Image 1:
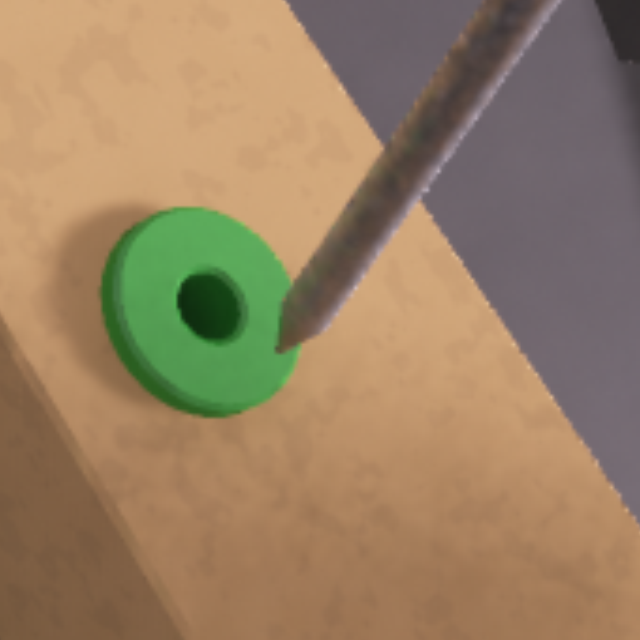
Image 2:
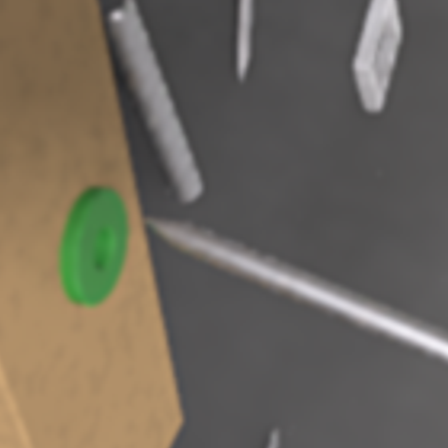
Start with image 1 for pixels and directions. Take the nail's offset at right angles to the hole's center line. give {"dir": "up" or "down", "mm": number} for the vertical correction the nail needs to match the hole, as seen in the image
{"dir": "up", "mm": 4.4}

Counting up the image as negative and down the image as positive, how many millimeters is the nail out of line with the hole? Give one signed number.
+4.4 mm

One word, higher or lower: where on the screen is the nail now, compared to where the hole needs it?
lower

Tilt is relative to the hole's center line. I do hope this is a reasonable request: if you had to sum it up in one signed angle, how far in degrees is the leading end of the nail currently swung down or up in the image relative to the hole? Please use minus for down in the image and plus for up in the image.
-18°

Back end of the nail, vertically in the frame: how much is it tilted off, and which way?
18°, up
